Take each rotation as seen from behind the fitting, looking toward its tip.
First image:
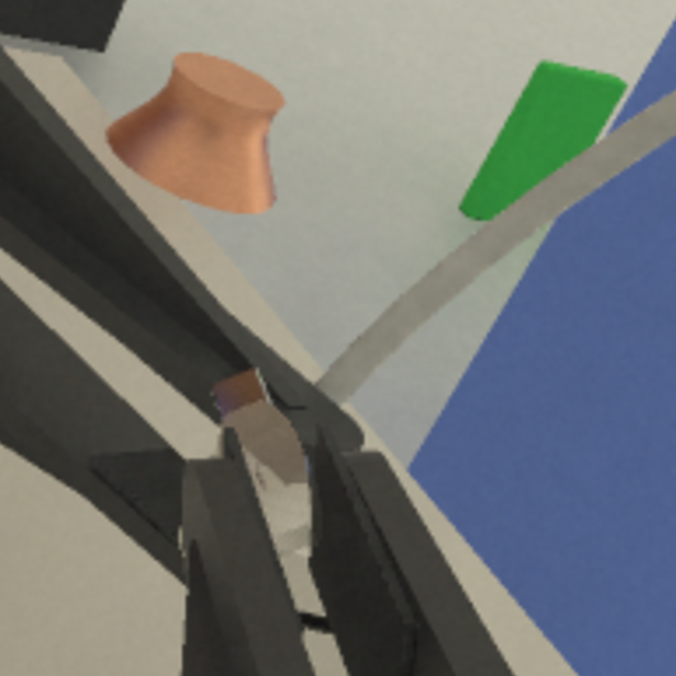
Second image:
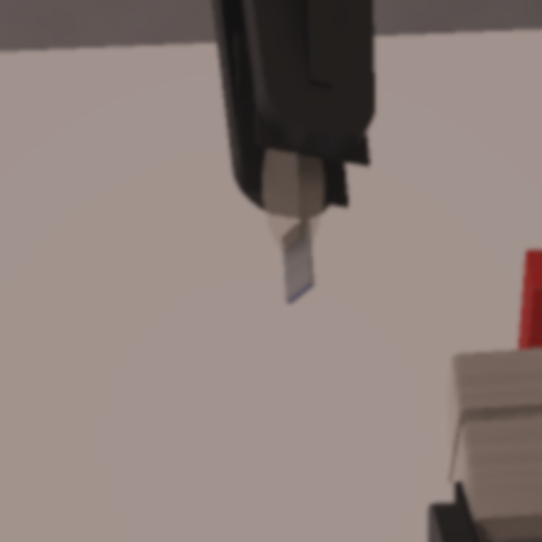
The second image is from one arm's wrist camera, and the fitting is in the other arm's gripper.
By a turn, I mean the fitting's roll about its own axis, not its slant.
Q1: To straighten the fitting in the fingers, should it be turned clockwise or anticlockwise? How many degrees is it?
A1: Clockwise, 22°

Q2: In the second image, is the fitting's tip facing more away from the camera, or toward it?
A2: Toward

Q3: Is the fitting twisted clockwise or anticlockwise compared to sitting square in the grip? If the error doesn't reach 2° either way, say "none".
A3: Anticlockwise
